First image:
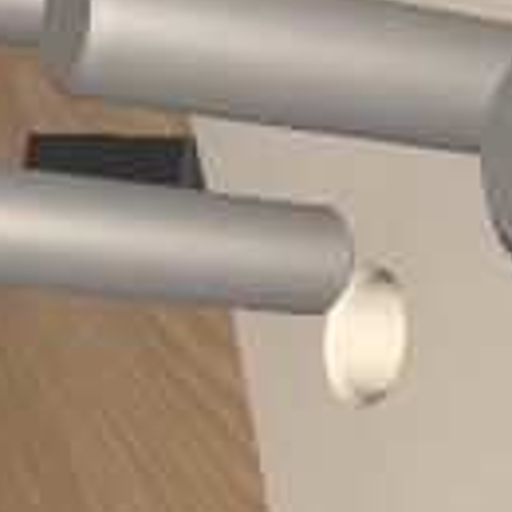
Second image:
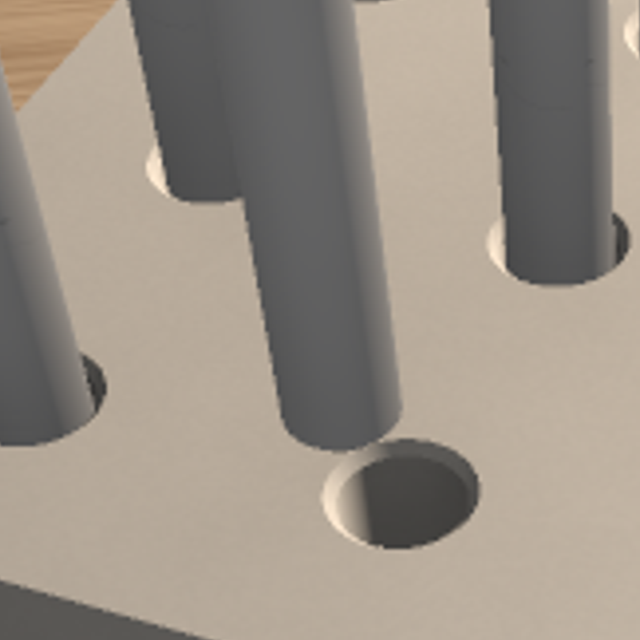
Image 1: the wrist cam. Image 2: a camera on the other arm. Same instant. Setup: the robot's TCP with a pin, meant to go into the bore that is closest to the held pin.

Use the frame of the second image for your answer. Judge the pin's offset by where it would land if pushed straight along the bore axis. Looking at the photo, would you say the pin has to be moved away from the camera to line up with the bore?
No
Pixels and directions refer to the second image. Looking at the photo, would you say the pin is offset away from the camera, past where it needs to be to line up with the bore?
Yes
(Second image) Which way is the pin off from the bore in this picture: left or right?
left
